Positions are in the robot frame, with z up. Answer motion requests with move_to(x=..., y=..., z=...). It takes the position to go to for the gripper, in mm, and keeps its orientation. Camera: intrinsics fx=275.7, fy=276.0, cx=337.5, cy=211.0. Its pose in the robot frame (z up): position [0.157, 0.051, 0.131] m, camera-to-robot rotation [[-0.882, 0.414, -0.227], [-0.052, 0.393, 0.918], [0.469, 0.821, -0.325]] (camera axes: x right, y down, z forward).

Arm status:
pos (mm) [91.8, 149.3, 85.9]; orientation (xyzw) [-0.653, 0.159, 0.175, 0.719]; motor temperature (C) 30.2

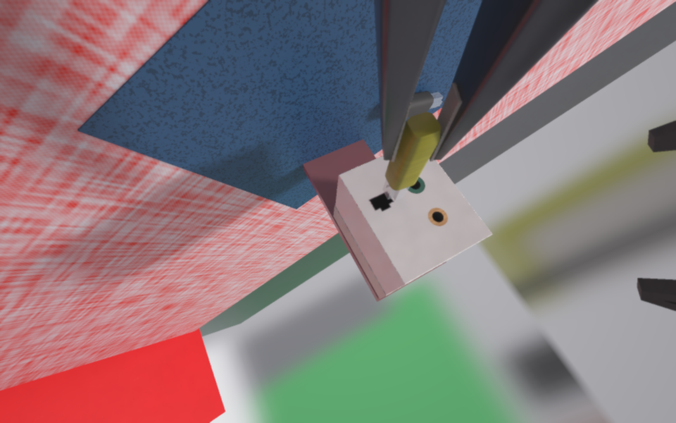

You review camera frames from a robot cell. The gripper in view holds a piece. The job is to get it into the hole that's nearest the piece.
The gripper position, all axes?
[91.8, 149.3, 85.9]

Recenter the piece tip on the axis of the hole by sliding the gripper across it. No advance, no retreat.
move_to(x=97.2, y=149.3, z=84.4)
